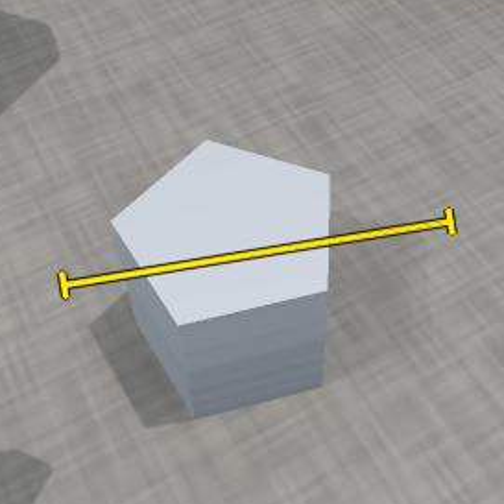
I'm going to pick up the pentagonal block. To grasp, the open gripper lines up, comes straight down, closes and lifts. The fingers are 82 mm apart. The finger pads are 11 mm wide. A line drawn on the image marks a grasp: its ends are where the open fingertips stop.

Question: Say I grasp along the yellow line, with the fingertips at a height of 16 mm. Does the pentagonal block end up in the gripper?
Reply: Yes
